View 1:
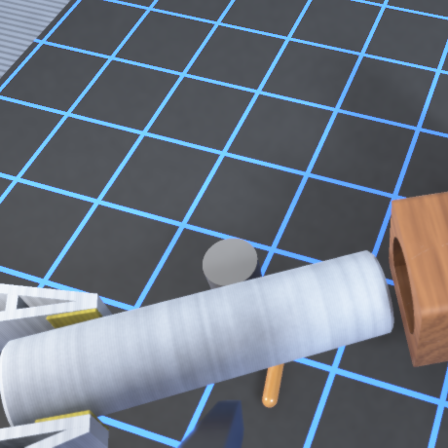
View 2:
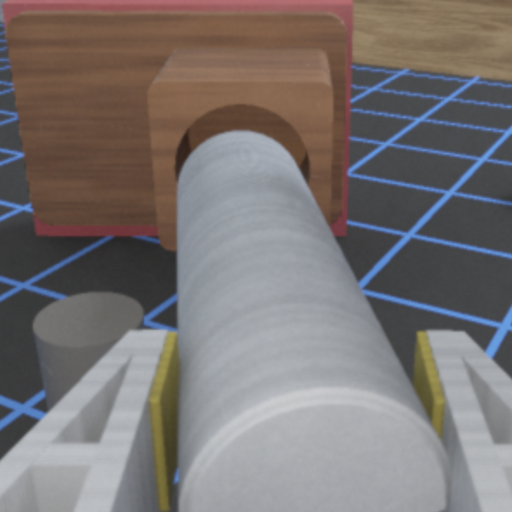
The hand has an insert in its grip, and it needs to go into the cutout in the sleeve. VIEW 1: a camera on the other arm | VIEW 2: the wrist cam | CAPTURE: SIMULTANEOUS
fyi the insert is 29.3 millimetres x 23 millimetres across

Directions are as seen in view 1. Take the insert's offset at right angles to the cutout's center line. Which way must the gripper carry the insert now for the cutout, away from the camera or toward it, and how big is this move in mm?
Toward the camera, 2.0 mm.

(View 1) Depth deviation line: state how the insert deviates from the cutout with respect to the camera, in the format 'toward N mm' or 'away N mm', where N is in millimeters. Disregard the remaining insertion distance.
away 2.0 mm

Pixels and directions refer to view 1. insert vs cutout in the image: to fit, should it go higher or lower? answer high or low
high

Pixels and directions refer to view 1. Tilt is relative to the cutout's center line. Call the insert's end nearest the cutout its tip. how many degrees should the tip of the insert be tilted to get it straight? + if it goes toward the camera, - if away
+7°

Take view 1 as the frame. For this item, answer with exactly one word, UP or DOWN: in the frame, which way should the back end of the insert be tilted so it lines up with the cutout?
UP
